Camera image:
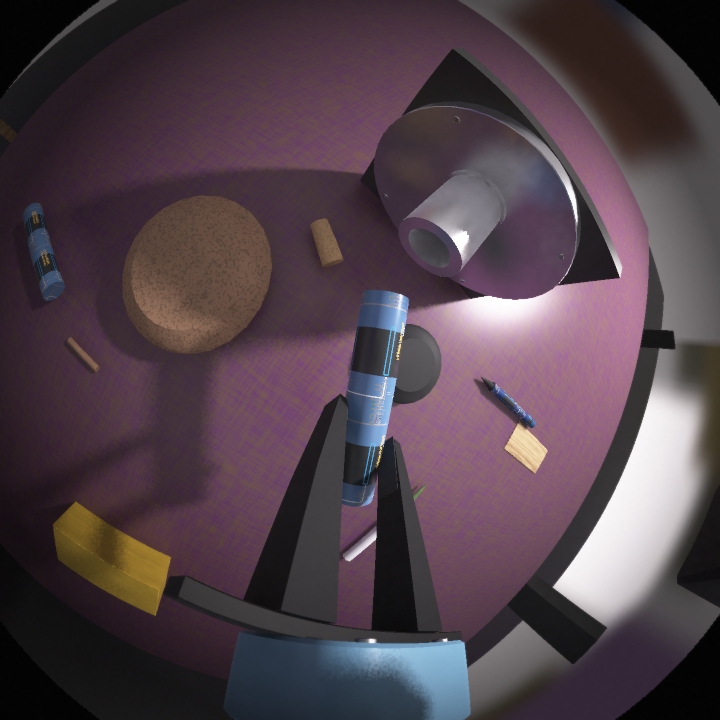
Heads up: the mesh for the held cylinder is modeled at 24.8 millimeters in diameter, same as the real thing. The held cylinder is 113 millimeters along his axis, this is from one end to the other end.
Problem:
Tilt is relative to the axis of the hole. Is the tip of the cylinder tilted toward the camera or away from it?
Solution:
toward
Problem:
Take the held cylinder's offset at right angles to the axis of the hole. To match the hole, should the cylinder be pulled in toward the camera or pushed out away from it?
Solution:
Pulled in
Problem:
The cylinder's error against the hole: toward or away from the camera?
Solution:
Away
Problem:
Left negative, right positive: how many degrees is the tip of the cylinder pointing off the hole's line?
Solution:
-32°
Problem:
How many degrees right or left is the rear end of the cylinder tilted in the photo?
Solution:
32° right.
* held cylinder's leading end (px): [385, 296]
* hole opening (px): [428, 248]
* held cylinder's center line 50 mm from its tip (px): [370, 390]
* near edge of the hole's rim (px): [438, 237]
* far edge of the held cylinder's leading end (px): [381, 300]
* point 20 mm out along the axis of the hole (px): [406, 272]
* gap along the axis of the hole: 31 mm
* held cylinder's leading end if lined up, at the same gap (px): [393, 287]
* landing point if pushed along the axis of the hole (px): [419, 260]
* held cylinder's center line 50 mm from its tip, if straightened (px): [322, 367]
